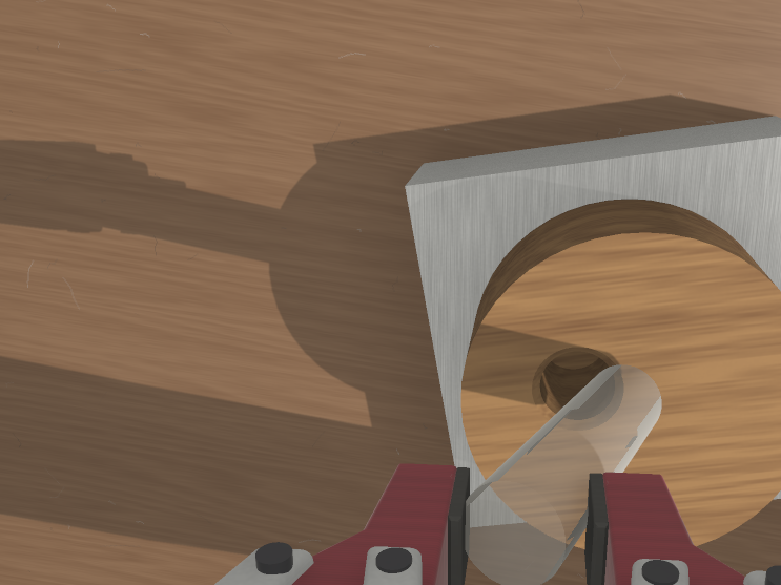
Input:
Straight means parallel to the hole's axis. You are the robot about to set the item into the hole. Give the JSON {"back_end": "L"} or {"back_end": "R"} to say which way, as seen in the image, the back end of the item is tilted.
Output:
{"back_end": "L"}
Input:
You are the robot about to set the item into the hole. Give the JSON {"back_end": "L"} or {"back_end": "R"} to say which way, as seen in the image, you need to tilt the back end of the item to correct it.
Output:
{"back_end": "R"}
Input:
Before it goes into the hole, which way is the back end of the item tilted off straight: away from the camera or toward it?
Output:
The back end is tilted 11° toward the camera.
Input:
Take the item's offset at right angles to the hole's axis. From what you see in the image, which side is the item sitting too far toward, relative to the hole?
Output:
The right
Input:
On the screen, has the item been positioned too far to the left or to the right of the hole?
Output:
It has been positioned too far to the right.
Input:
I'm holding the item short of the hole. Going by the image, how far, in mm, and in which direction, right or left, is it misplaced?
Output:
10.4 mm, right
